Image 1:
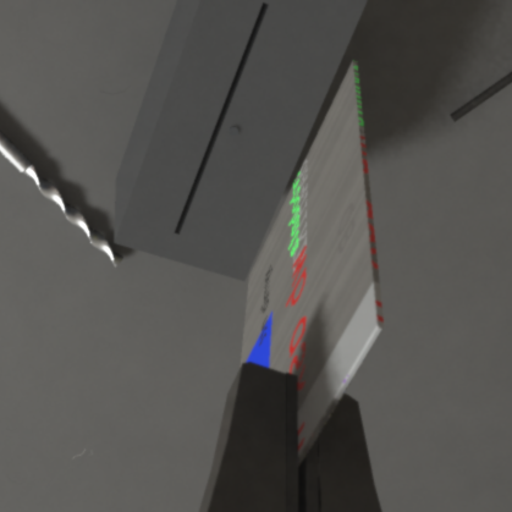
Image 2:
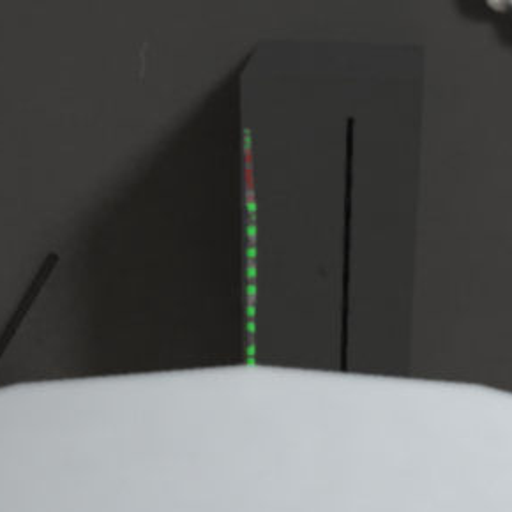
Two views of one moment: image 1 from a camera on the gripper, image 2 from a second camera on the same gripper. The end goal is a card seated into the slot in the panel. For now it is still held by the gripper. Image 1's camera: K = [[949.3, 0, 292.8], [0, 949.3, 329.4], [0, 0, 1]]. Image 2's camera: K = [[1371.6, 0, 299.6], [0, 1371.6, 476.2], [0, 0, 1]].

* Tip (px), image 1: (299, 176)
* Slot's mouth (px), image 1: (218, 125)
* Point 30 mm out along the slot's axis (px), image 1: (231, 182)
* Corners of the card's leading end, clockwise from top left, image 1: (349, 66), (354, 67), (255, 272), (251, 270)
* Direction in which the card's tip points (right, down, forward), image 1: [0.02, -0.60, 0.80]
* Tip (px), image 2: (246, 287)
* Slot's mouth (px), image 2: (346, 266)
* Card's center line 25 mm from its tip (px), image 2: (247, 319)
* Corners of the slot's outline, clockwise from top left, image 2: (346, 123), (353, 123), (345, 397), (339, 397)
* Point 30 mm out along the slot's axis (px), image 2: (336, 324)
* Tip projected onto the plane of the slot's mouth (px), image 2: (255, 262)
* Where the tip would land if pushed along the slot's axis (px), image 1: (289, 151)

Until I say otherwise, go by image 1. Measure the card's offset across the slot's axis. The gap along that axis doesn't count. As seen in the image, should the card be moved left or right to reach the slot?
Left

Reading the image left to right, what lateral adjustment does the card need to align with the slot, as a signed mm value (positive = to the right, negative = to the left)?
-13 mm

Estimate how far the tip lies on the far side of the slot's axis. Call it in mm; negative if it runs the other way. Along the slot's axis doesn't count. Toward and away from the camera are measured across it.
10

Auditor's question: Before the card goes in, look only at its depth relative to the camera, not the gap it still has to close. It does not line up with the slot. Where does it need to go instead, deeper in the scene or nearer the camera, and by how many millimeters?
Nearer the camera, 10 mm

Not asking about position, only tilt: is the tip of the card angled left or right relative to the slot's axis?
Right

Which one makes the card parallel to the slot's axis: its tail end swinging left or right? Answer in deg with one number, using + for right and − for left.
10

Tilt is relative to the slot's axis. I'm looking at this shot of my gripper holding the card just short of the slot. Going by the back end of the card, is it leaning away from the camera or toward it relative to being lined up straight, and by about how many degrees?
Away from the camera, 2°

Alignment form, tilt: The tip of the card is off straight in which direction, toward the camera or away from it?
The tip is off straight by 2° toward the camera.

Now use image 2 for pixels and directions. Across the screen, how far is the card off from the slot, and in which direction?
16 mm to the left

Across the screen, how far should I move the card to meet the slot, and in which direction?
16 mm to the right
